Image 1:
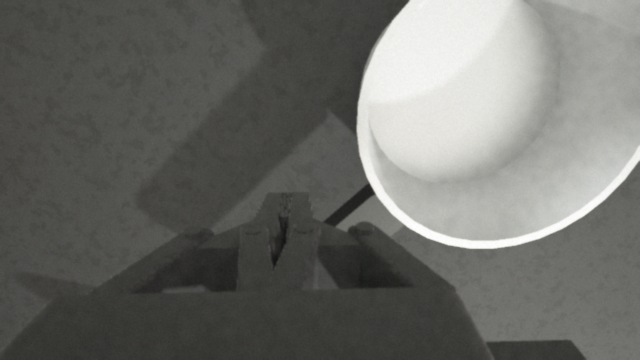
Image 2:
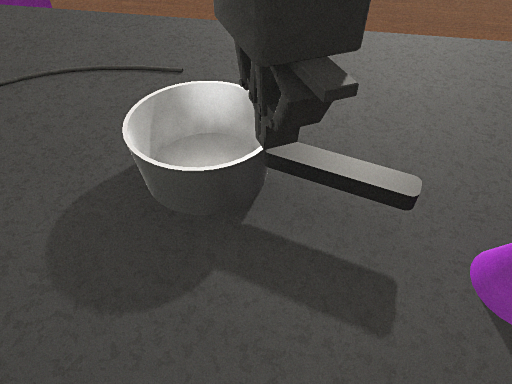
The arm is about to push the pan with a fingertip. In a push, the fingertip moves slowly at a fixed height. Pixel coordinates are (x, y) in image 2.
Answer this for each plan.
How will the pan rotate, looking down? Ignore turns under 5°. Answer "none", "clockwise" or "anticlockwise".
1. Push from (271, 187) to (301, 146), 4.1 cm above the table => anticlockwise
